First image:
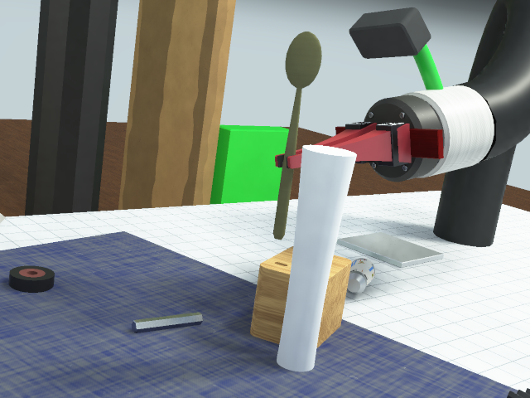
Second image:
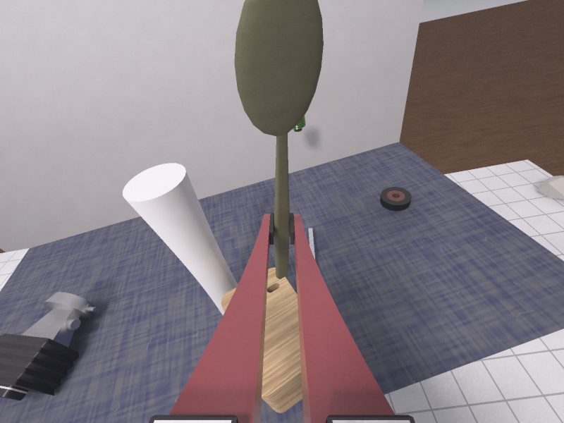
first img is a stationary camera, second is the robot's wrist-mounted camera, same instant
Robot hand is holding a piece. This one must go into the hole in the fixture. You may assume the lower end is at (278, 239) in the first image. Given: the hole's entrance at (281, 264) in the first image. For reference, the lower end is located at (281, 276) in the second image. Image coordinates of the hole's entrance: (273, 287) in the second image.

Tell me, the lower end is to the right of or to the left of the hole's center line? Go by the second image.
Right
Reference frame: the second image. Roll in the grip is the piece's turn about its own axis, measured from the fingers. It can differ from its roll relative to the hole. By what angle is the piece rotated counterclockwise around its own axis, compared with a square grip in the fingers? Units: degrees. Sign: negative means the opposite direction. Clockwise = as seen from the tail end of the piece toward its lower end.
+30.4
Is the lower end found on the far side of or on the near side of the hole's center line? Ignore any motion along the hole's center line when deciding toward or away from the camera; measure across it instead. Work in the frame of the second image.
Near side
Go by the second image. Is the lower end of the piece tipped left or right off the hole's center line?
Left
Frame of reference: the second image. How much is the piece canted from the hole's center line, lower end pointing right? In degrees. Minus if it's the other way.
-6.8
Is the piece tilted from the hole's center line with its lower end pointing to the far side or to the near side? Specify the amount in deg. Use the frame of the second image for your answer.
Far side, 9.7°
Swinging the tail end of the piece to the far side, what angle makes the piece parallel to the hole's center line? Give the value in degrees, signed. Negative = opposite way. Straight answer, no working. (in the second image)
+9.7
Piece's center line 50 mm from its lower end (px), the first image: (287, 171)
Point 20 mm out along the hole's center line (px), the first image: (285, 237)
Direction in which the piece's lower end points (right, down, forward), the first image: [-0.14, 0.99, 0.01]
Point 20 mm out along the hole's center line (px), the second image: (267, 272)
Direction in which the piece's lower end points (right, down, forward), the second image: [0.00, 0.64, 0.77]
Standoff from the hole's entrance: 15.9 mm
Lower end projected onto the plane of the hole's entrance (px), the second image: (285, 288)
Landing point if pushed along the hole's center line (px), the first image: (274, 259)
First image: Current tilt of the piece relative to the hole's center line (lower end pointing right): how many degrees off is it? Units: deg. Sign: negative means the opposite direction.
+0.6
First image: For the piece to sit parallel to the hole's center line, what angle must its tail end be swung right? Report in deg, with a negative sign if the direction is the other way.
+0.6
